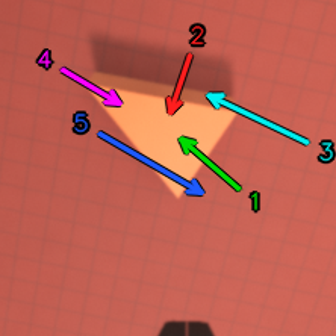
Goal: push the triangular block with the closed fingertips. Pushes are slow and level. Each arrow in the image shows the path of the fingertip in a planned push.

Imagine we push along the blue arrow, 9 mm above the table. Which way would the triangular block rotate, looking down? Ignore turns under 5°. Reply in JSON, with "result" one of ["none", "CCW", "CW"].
{"result": "CCW"}
